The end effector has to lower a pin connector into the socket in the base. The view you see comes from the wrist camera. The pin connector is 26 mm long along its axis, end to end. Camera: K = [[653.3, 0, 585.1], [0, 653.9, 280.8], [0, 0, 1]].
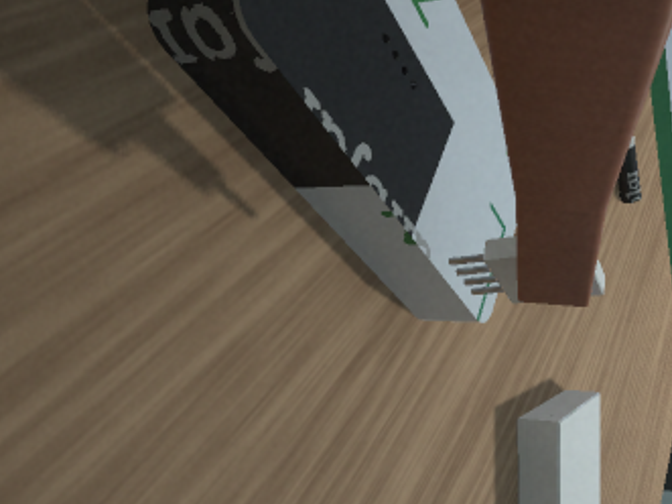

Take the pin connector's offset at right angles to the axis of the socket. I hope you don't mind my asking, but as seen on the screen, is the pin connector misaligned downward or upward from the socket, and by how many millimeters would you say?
Downward, 39 mm

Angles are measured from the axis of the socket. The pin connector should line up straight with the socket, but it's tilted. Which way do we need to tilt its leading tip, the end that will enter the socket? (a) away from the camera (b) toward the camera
a

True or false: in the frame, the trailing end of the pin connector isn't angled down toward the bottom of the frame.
True

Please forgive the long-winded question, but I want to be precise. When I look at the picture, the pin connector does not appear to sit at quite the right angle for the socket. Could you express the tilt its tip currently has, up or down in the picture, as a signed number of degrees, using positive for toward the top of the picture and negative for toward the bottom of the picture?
-5.6°

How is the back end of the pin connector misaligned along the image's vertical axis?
Tilted up
